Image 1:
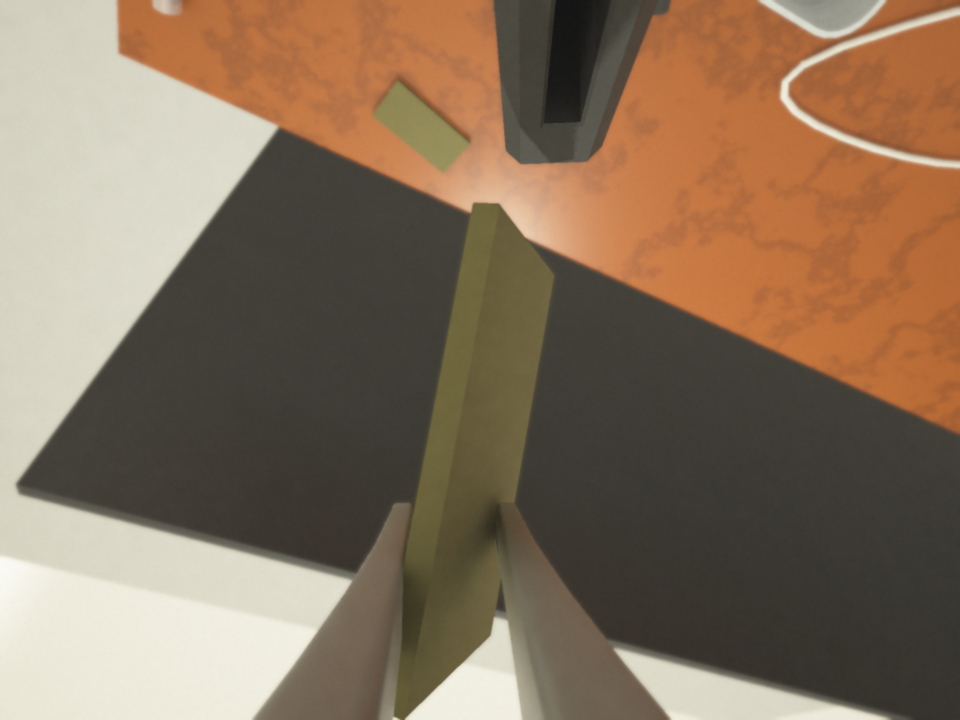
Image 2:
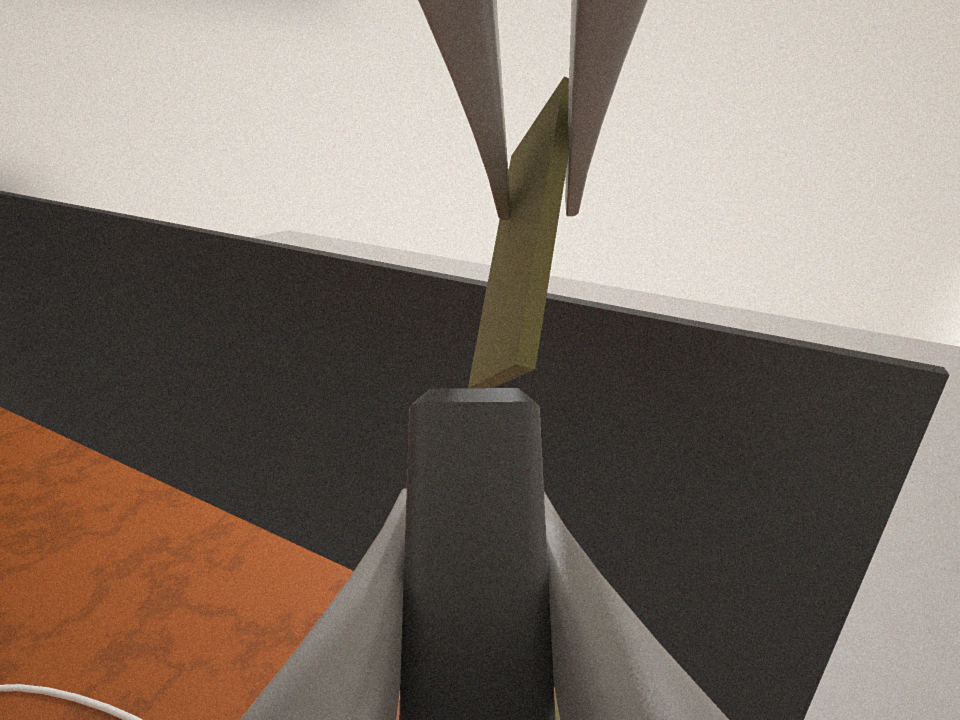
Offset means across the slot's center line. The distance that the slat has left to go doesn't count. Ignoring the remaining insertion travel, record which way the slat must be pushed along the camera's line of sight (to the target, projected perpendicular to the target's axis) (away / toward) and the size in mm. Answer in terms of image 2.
Toward, 20.6 mm
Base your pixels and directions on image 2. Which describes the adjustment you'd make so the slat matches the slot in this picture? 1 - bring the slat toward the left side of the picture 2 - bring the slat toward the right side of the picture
1
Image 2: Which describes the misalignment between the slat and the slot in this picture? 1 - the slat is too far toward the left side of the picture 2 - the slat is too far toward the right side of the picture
2
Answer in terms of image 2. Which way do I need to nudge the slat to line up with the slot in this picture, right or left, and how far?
Left, 4.7 mm
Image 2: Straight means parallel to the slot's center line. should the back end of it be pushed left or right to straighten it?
left
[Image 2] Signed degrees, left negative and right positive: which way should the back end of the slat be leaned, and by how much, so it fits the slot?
-10.8°
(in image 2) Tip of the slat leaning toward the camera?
No
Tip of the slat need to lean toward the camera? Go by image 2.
Yes
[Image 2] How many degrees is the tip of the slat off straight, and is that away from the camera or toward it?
5.9°, away from the camera
